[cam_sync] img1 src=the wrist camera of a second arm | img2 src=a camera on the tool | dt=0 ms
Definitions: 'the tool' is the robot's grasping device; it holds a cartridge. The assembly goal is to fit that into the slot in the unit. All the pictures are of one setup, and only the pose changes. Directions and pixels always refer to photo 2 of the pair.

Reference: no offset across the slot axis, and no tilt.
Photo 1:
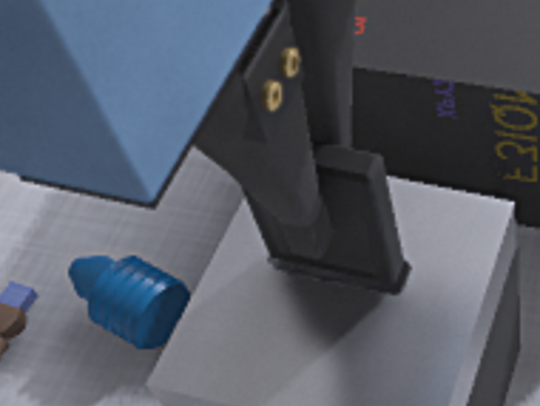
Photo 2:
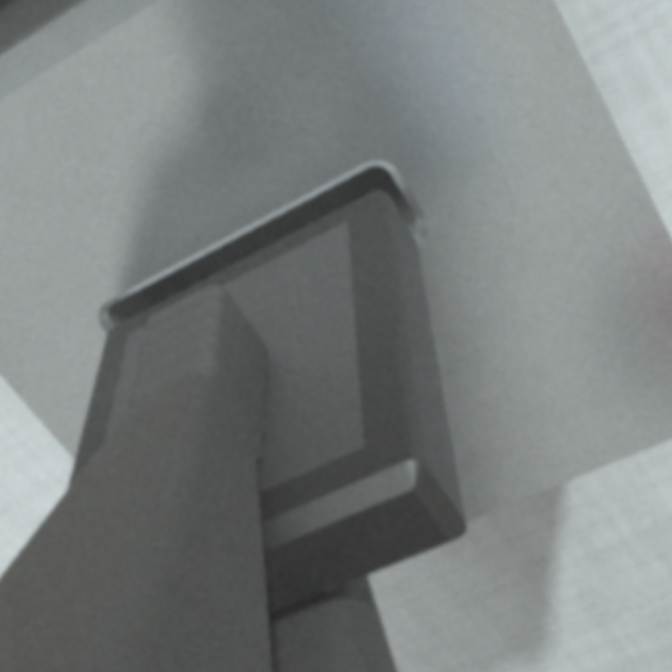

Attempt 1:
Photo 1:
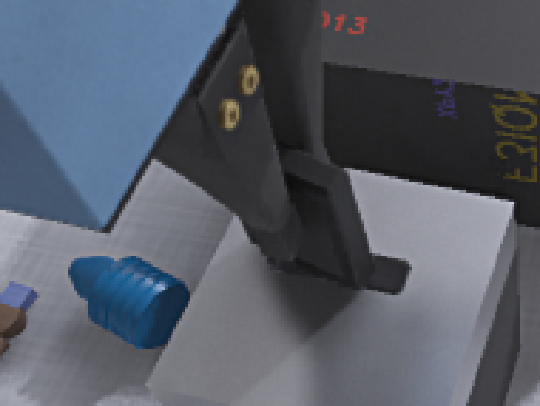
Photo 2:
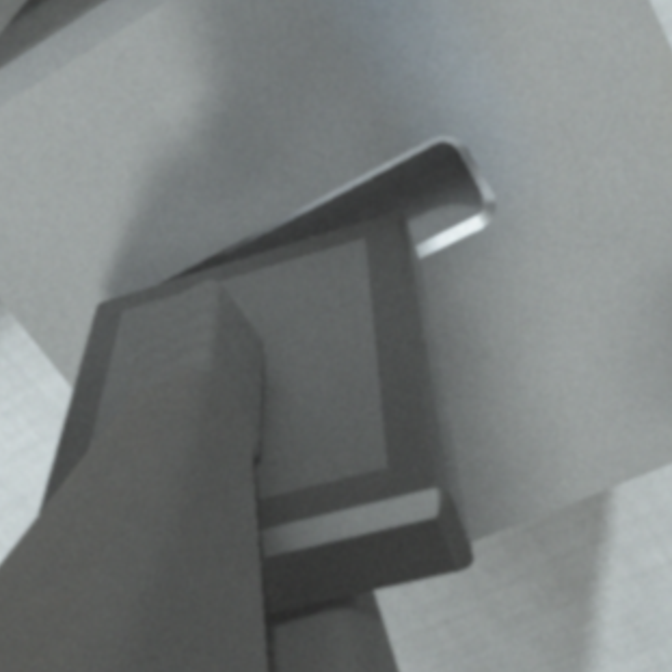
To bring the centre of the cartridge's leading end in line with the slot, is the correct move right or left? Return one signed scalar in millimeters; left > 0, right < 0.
-6
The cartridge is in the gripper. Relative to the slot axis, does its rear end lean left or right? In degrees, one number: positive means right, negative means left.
1
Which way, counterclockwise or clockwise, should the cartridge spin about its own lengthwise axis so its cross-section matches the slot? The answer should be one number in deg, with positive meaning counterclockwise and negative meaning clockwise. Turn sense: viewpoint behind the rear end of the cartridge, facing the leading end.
12
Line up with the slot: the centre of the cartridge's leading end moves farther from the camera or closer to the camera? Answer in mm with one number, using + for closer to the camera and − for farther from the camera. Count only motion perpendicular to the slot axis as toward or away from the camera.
4
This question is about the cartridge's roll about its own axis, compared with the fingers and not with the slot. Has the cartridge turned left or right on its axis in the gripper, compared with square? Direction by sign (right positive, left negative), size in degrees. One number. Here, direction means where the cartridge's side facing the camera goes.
12
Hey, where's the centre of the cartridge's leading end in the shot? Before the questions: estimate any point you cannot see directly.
x=255, y=284
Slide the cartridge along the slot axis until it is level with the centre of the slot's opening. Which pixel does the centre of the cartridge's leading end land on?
x=256, y=281

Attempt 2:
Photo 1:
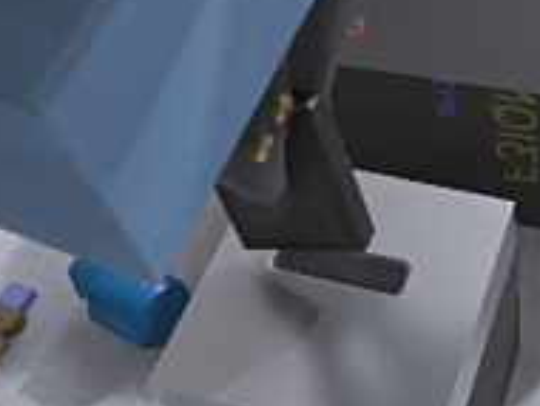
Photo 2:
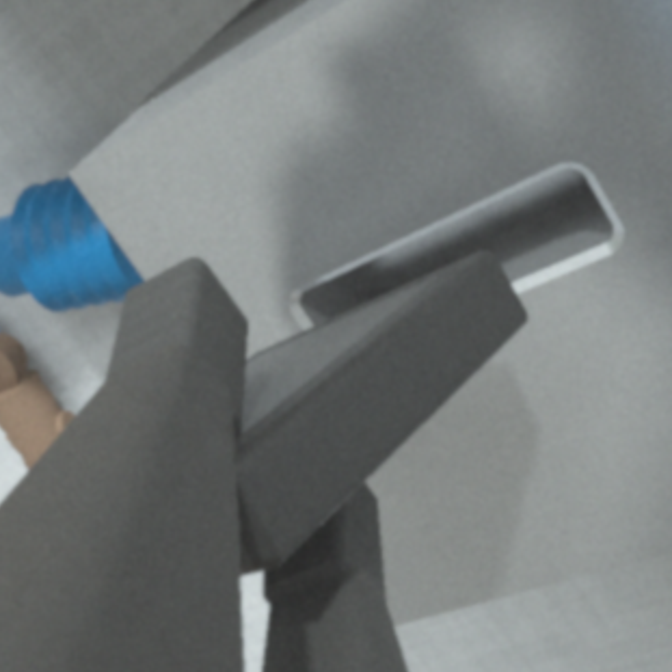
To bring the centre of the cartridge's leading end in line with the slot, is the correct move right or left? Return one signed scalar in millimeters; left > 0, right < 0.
-4
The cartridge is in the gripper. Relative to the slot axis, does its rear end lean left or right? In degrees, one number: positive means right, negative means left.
-17
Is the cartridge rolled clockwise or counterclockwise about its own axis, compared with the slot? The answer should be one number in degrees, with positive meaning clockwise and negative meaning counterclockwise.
-3
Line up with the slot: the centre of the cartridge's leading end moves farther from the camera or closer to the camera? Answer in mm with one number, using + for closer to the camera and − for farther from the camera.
5
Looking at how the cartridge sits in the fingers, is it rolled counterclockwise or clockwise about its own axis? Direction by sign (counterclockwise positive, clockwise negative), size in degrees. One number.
12
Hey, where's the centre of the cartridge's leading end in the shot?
x=384, y=334
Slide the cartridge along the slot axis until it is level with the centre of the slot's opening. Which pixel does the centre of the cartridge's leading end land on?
x=400, y=295
